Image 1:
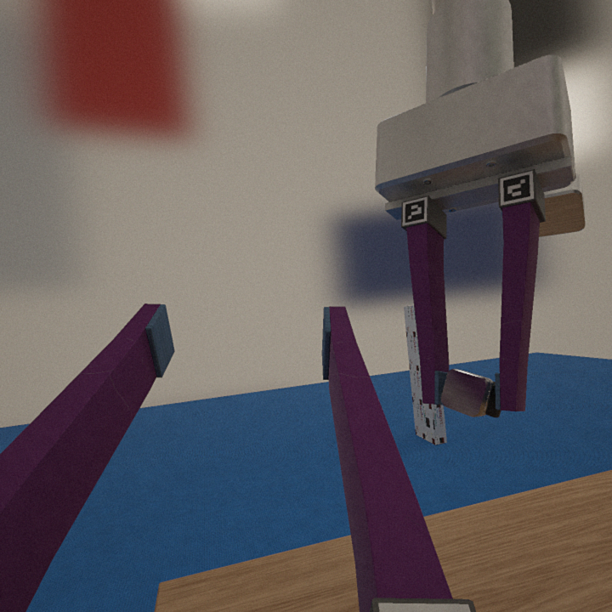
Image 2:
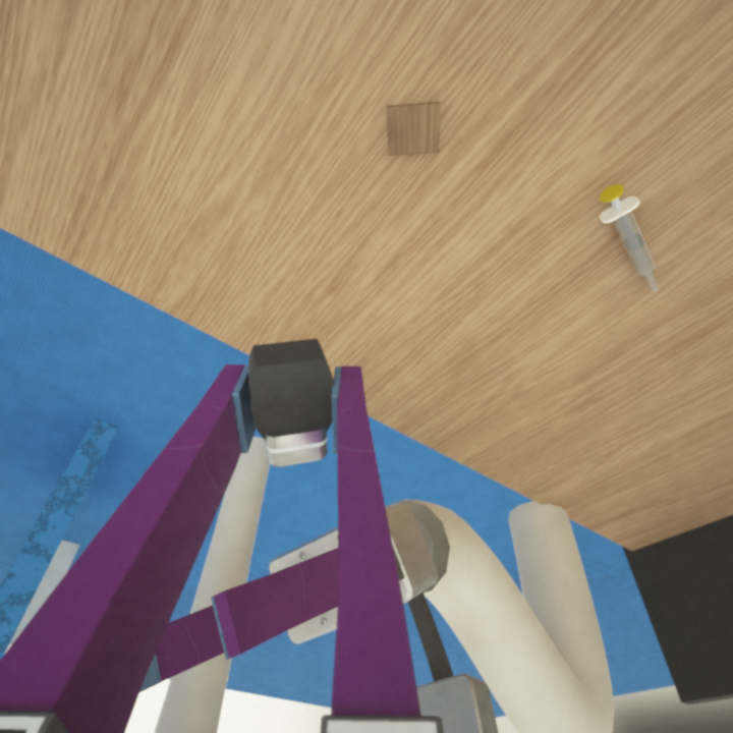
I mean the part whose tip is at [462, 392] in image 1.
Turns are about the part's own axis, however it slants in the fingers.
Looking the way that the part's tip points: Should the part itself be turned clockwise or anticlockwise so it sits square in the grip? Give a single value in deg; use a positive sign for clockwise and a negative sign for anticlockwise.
15
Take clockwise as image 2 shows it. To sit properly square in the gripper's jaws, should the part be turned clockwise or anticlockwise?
Clockwise
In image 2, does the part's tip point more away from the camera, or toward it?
Away
